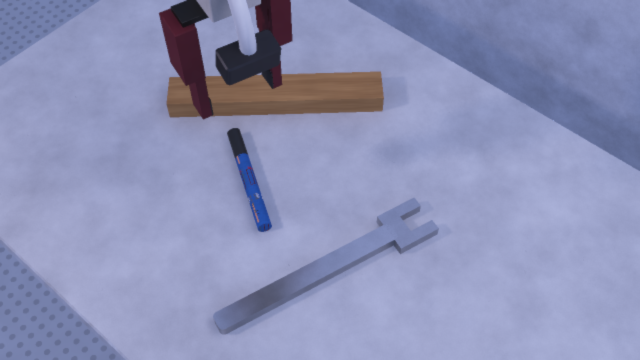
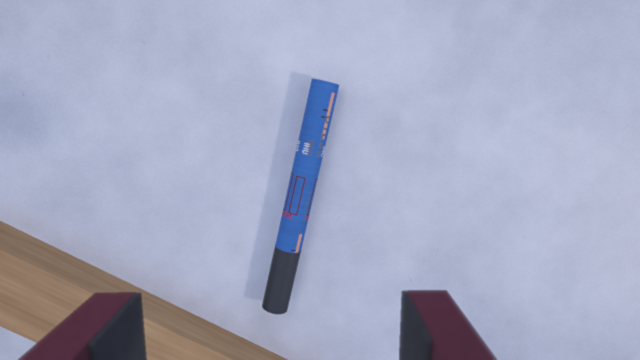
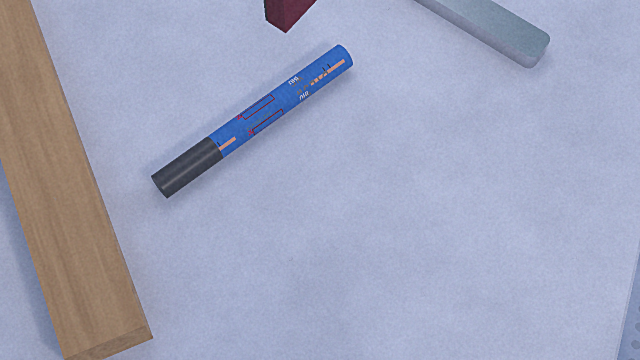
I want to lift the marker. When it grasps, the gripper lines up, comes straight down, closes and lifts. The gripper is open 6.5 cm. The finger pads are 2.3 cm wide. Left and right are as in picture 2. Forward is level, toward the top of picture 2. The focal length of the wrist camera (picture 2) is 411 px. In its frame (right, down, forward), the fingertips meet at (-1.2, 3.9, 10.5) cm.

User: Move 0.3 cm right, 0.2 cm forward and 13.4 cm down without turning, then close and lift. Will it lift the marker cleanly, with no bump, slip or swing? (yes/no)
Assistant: no
